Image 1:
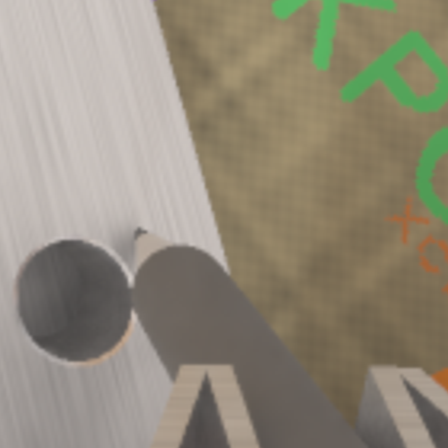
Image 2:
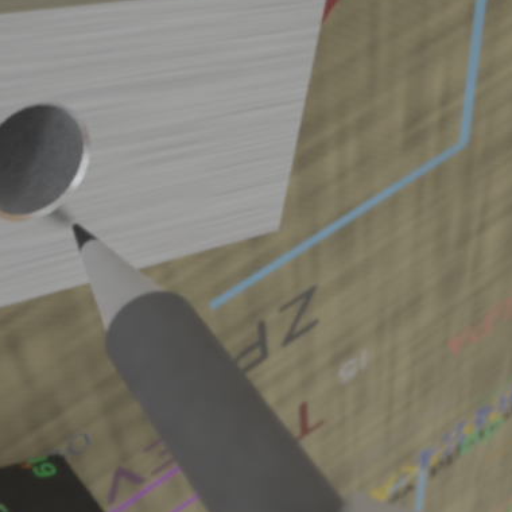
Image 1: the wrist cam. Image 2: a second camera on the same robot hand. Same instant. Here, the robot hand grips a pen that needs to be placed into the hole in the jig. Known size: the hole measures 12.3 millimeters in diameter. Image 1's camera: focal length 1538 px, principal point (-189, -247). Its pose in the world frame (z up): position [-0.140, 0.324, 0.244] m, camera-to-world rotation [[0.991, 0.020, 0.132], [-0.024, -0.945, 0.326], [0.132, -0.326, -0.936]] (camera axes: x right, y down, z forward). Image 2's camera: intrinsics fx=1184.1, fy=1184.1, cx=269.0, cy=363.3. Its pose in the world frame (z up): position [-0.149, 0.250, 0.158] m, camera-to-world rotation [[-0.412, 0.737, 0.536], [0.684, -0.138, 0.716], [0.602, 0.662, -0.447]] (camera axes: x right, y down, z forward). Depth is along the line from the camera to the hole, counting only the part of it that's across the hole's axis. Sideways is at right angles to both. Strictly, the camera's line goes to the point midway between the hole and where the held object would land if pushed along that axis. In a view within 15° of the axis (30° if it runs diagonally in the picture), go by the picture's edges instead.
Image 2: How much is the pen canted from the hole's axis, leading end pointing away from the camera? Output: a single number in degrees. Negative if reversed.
12.7
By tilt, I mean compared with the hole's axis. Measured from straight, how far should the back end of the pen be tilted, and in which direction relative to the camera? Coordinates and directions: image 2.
12.7°, away from the camera
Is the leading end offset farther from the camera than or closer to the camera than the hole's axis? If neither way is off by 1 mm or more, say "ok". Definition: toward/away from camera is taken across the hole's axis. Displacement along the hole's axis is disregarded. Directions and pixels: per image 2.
Farther
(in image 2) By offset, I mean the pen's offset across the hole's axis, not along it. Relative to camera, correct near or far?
Near
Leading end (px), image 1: (139, 232)
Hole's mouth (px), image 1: (75, 300)
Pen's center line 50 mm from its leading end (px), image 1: (259, 412)
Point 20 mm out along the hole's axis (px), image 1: (104, 309)
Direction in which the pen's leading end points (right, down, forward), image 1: [0.03, 0.04, 1.00]
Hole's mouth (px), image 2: (35, 163)
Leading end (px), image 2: (76, 227)
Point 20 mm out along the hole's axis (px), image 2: (150, 260)
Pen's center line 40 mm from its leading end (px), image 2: (232, 447)
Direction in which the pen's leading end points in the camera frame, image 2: [-0.44, -0.54, 0.71]
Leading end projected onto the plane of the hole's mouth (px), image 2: (72, 224)
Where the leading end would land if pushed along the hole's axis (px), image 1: (138, 232)
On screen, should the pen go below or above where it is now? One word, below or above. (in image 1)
below
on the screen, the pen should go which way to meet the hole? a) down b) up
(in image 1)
a
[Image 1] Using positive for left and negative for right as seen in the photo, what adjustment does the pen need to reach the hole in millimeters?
+7.1 mm
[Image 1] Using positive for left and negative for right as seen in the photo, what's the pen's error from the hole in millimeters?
-7.1 mm
